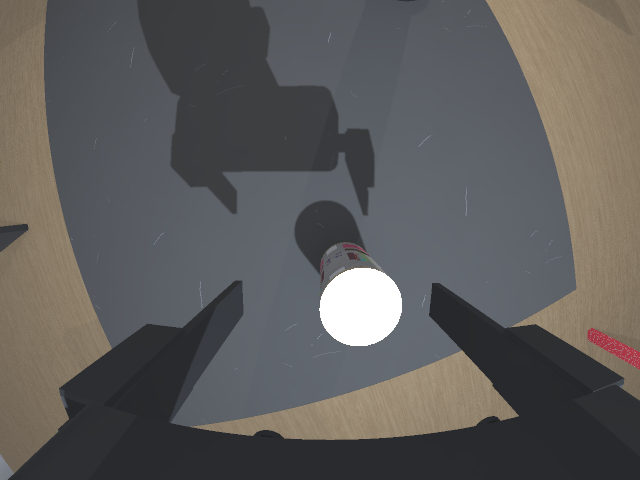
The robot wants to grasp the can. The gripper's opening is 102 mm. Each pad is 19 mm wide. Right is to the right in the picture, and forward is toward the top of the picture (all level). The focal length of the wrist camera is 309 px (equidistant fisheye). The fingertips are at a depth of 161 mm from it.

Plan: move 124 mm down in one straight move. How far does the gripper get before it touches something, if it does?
All the way
